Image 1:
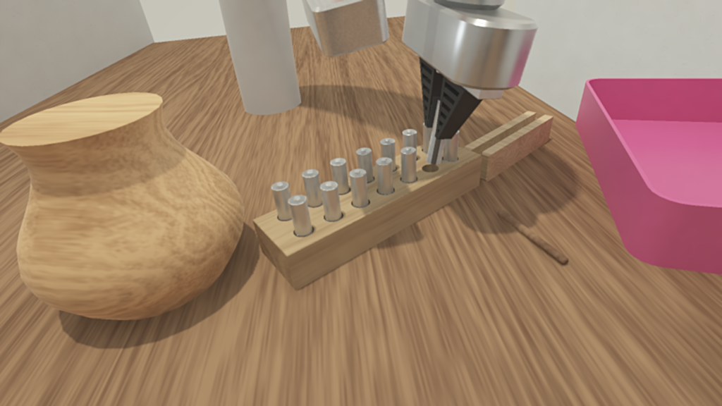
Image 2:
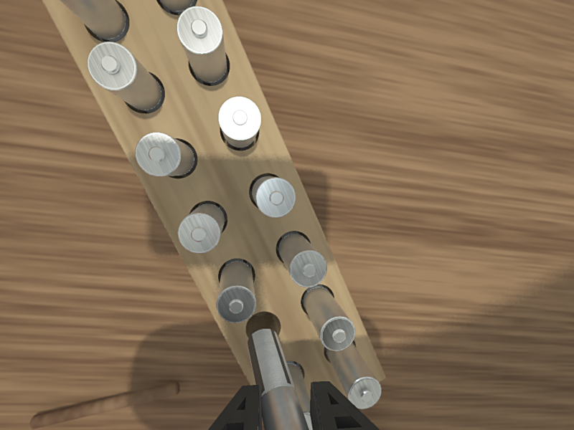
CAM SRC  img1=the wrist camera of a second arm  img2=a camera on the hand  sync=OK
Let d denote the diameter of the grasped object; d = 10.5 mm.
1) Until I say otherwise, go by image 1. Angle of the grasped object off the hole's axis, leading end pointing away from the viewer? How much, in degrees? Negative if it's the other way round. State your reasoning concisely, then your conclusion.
If it were straight, the grasped object would be seen about 62° from end-on
It's seen about 74° from end-on
Its rear end leans 74 - 62 = 12° away from the viewer, so its leading end points toward the viewer
Answer: -12
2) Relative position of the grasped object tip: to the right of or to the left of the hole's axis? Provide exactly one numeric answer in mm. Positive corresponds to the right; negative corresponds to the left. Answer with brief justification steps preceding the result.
Leading end at [433, 162], hole at [430, 168]
Gap along the axis ≈ 4.6 mm
Pushed straight in, it lands at [433, 168]
Its miss has a component of 2.7 px to the right
Scale that way ≈ 1.39 px/mm
Offset = 2.7 / 1.39 = 1.9 mm
Answer: 1.9
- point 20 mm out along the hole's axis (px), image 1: [430, 143]
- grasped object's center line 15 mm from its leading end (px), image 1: [437, 142]
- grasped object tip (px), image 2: [262, 340]
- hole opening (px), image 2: [263, 328]
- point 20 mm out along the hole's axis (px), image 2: [268, 364]
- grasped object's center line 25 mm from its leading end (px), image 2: [281, 411]
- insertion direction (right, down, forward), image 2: [-0.15, -0.13, 0.98]
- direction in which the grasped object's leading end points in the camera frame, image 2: [-0.26, -0.36, 0.90]
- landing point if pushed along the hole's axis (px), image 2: [261, 333]
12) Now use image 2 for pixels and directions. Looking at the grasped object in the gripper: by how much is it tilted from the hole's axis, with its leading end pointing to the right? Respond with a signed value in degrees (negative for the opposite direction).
-5
